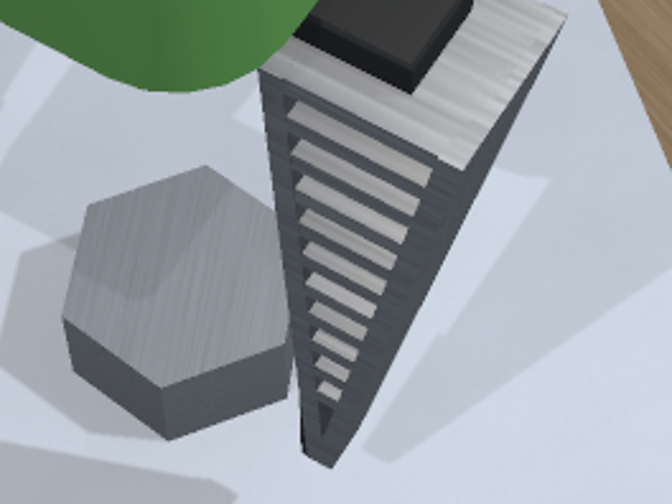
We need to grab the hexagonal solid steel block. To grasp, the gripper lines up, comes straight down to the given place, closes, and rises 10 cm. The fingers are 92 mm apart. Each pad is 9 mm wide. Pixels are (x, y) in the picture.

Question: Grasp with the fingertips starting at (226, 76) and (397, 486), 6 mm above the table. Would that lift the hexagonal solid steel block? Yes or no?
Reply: No
